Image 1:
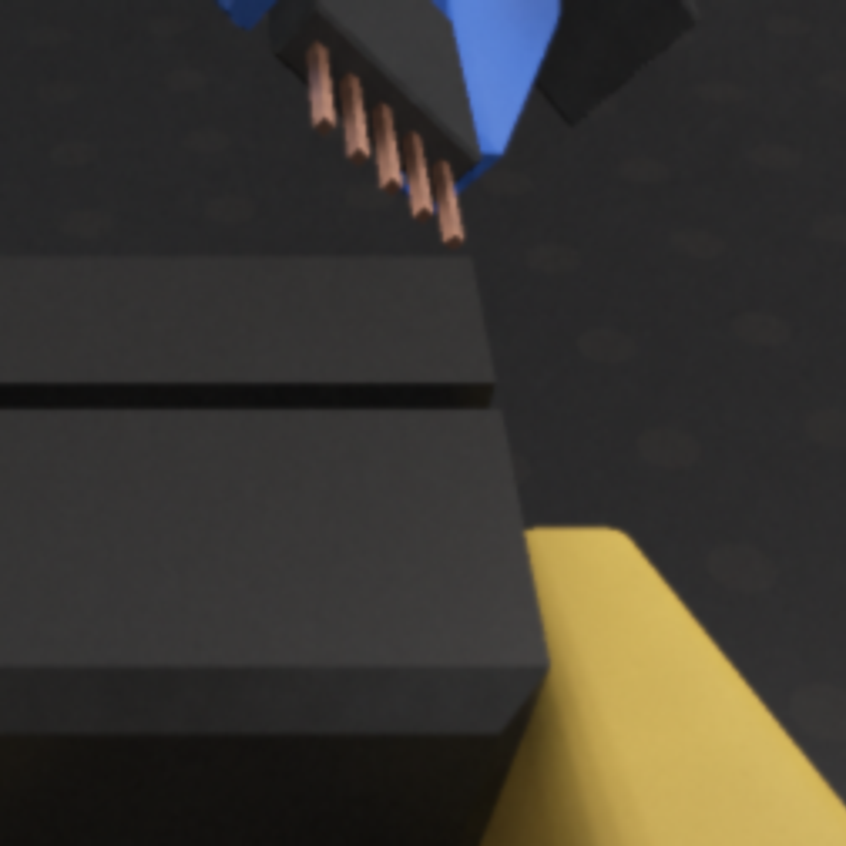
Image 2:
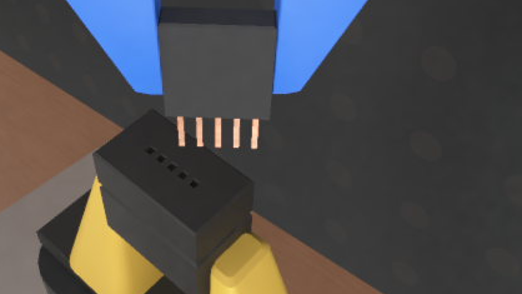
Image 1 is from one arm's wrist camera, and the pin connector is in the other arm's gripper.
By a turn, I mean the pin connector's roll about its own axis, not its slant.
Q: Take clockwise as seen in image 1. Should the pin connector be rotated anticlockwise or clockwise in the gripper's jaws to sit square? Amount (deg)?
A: Clockwise, 3°

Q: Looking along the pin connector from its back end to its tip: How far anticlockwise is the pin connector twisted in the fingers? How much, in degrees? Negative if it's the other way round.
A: -3

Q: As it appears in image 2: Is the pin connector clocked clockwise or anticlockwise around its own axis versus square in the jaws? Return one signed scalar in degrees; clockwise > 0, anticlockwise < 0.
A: 3

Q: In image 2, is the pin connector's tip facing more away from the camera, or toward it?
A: Away
